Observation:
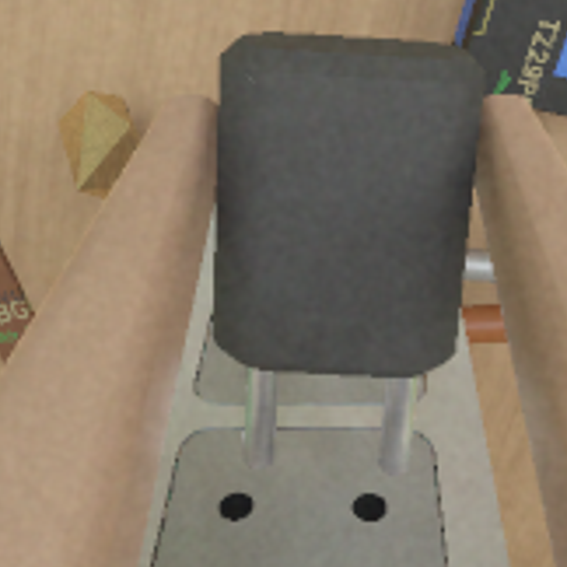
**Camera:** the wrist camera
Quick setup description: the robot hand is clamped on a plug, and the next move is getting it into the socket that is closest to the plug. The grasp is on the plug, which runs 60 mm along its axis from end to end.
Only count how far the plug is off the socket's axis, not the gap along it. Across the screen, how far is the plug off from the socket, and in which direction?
3.4 mm to the right
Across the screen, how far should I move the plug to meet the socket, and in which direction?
3.4 mm to the left
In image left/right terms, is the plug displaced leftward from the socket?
No
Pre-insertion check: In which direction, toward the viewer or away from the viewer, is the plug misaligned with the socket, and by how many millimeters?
Away from the viewer, 1.3 mm
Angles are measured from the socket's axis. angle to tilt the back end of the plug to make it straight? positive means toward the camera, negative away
+9.3°
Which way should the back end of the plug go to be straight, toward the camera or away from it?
Toward the camera, by 9.3°.
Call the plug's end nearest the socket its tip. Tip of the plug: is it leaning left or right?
Left.
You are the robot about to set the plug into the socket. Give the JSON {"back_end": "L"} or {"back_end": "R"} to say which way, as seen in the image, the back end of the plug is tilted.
{"back_end": "R"}
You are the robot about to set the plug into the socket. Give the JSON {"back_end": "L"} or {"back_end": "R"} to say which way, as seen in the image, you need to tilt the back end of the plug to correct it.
{"back_end": "L"}
